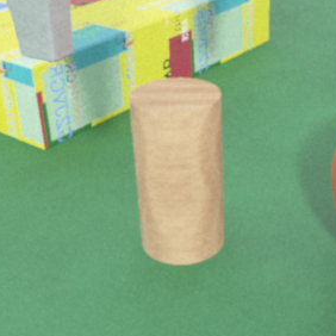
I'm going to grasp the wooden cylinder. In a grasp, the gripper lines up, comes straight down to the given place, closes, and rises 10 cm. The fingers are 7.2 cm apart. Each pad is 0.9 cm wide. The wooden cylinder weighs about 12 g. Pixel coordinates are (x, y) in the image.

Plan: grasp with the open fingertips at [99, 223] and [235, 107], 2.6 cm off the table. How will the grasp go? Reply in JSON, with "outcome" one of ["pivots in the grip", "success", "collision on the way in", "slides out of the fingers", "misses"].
{"outcome": "success"}
